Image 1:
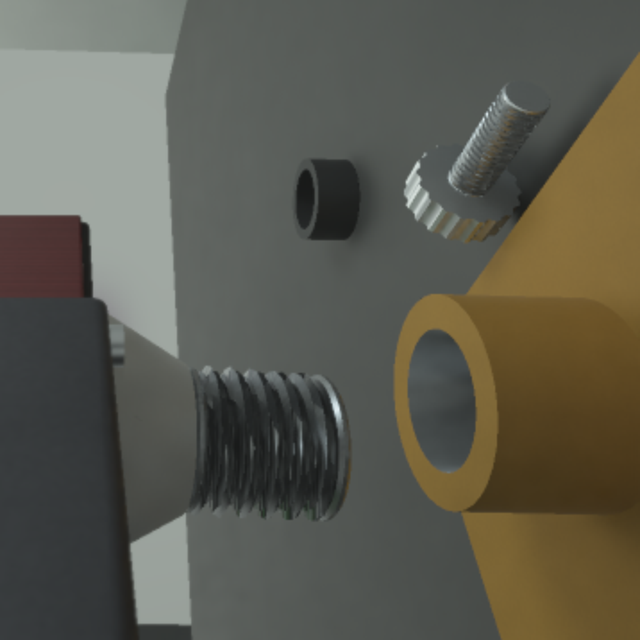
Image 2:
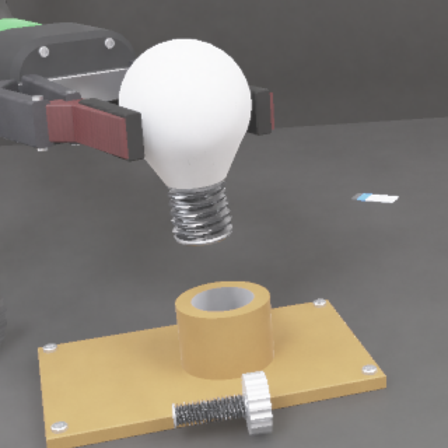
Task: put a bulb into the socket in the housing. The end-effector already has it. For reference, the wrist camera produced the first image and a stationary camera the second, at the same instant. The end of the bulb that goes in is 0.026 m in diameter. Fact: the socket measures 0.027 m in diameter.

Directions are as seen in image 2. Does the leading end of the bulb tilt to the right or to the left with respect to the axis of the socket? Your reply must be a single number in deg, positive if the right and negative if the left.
2.5

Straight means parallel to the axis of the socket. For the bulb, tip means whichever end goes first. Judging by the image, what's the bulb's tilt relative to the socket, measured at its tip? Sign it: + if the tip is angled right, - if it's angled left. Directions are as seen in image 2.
2.5°

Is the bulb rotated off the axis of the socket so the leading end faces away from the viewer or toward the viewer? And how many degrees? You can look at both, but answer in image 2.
Away, 1.5°

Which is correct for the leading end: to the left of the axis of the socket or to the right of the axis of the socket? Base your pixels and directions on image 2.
Left

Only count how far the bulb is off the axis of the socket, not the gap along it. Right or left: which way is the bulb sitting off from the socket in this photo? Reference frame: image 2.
left

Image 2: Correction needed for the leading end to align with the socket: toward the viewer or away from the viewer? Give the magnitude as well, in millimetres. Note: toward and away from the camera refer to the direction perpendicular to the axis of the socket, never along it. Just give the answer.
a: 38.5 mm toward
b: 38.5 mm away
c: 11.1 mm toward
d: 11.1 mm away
c
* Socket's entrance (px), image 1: (438, 399)
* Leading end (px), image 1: (325, 446)
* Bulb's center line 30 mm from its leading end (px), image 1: (159, 436)
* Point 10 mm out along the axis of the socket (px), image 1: (387, 398)
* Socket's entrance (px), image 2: (222, 298)
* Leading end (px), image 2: (203, 235)
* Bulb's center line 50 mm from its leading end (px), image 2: (188, 124)
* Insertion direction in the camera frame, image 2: [0.05, 0.96, 0.28]
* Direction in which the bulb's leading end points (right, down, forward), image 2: [0.09, 0.95, 0.31]
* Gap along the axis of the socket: 25.6 mm
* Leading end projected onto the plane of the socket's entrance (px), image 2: (208, 290)
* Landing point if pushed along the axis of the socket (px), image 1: (466, 449)

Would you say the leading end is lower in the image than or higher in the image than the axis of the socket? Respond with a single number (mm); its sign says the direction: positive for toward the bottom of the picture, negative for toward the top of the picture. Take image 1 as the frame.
8.9

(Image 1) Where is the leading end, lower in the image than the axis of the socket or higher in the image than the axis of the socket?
Lower

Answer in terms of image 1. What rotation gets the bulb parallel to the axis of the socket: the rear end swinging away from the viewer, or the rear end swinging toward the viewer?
Away

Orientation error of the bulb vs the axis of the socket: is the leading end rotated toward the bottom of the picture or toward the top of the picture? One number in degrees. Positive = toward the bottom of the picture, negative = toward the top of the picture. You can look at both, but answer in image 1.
2.2

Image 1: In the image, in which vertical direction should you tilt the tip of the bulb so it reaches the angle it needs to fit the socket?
Up
